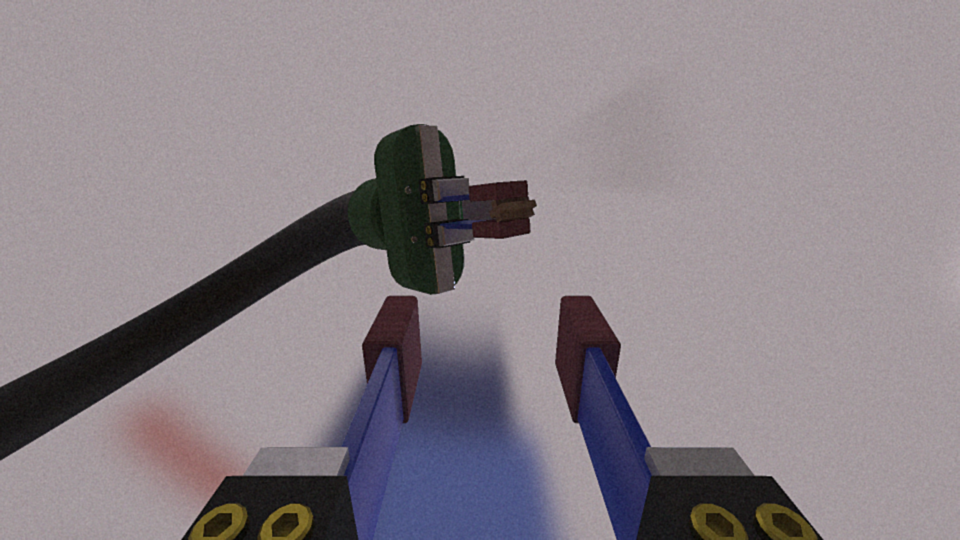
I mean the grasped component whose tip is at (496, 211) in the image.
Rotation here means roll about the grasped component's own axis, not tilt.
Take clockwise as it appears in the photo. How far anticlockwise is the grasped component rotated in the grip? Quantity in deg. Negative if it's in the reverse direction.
21
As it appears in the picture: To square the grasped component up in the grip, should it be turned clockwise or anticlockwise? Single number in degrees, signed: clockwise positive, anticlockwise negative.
21
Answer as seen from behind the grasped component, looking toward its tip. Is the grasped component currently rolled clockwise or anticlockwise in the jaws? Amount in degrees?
21° clockwise
